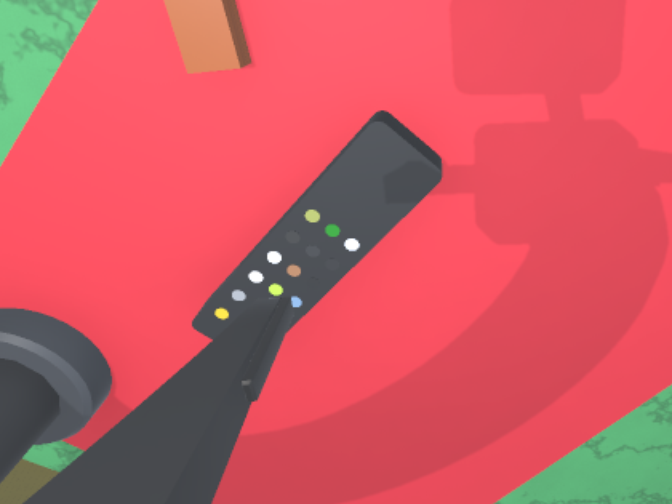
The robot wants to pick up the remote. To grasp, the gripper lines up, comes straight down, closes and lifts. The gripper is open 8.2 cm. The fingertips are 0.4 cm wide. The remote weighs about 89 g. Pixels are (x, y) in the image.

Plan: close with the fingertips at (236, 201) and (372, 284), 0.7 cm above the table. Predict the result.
It's held firmly, and lifts cleanly.
